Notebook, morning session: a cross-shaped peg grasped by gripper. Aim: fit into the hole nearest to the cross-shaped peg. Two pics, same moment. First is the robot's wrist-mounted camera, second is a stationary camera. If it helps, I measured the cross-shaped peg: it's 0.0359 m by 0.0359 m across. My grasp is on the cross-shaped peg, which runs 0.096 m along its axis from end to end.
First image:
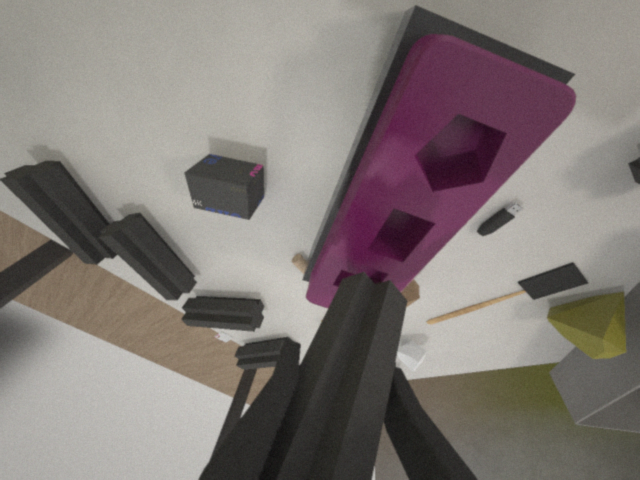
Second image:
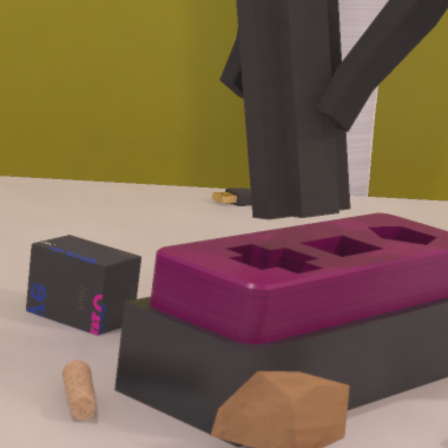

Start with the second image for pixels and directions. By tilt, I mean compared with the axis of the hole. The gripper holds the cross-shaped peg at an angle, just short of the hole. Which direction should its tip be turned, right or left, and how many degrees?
Left, 13 degrees
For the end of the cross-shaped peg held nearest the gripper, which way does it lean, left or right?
left
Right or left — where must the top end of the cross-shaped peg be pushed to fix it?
It must be pushed to the right.
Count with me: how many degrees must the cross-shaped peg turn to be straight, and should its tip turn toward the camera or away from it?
7 degrees, away from the camera.
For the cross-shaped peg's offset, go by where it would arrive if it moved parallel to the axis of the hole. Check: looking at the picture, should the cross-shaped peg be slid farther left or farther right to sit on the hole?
Farther left
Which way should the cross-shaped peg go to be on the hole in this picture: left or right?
left
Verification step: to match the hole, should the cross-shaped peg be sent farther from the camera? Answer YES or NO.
NO
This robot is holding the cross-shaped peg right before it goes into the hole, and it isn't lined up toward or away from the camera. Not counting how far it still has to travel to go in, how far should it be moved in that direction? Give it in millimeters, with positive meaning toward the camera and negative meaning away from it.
+11 mm
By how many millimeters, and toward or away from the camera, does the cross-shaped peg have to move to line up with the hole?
11 mm toward the camera.
